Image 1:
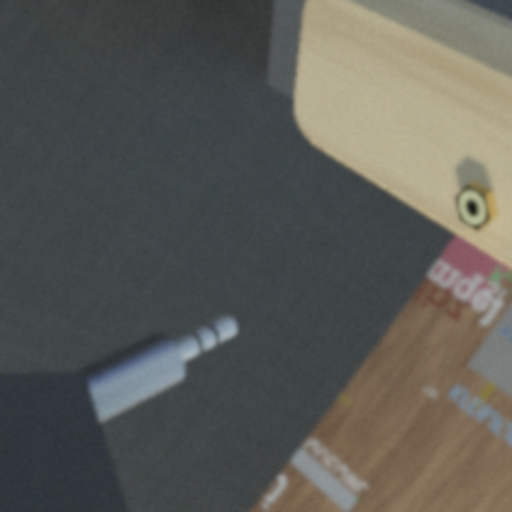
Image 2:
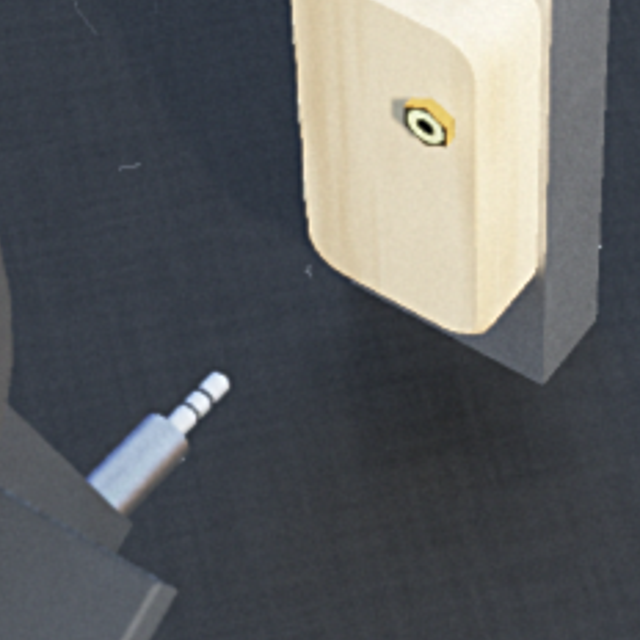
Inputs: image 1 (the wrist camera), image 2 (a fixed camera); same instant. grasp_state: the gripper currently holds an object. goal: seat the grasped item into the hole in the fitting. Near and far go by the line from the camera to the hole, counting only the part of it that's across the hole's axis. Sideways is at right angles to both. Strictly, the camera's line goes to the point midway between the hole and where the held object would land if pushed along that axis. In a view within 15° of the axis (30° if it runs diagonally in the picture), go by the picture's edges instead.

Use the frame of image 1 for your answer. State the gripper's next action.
Swing the object's back end 4° up in the image and 4° away from the camera, pivoting on its tip. Move the object 2.3 mm up in the image and 2.0 mm toward the camera. Then push it straight in.

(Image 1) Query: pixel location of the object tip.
(231, 323)

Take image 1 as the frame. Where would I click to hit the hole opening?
(472, 207)

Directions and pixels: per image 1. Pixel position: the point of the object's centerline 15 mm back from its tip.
(161, 359)

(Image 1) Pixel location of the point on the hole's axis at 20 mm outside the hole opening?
(403, 237)

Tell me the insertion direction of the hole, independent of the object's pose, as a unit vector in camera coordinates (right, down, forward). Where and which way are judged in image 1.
[0.83, -0.22, 0.51]

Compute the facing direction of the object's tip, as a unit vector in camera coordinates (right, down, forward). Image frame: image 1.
[0.77, -0.26, 0.58]

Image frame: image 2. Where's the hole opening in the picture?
(425, 126)

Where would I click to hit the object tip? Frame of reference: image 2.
(221, 379)

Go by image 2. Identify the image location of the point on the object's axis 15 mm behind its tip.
(161, 440)

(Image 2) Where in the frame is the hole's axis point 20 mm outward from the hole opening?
(355, 204)

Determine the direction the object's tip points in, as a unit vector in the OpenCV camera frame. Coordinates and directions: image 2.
[0.51, -0.57, 0.64]

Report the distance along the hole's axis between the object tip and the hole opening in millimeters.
60.0 mm

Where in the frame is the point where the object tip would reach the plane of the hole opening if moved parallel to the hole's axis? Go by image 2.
(440, 133)

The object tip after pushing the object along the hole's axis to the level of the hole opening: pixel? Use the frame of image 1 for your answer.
(470, 221)
